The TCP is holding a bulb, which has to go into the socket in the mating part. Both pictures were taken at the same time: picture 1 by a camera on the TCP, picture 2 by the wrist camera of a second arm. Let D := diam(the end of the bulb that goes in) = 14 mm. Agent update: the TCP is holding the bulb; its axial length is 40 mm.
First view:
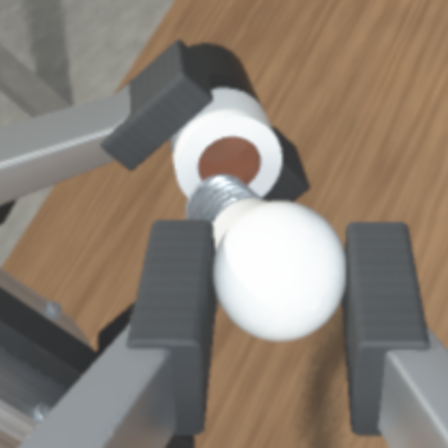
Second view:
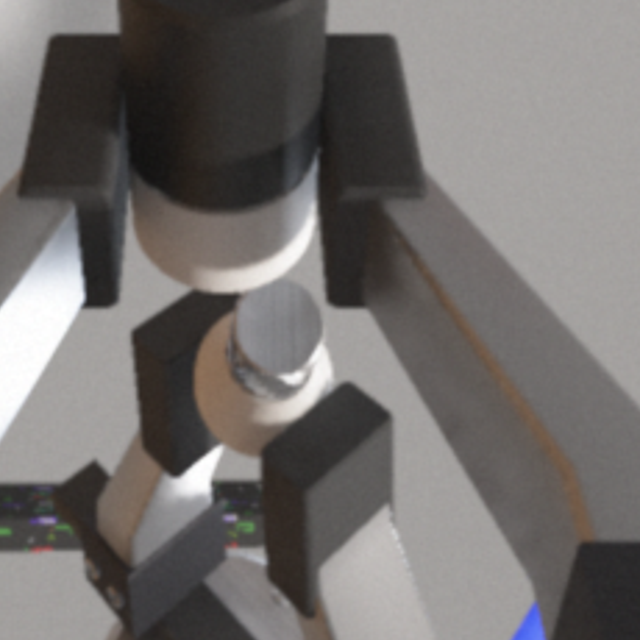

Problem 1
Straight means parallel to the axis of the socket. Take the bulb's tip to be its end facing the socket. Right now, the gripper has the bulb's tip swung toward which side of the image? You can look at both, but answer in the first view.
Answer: Left
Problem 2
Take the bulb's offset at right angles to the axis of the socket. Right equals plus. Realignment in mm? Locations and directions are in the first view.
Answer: 5 mm
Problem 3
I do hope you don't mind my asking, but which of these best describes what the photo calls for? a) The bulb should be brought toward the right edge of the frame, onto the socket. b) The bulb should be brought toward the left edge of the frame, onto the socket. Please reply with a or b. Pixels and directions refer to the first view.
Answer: a
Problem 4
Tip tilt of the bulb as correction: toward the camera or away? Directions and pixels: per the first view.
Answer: As correction, the tip should be tilted 5° toward the camera.
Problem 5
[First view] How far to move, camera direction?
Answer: 7 mm away from the camera.
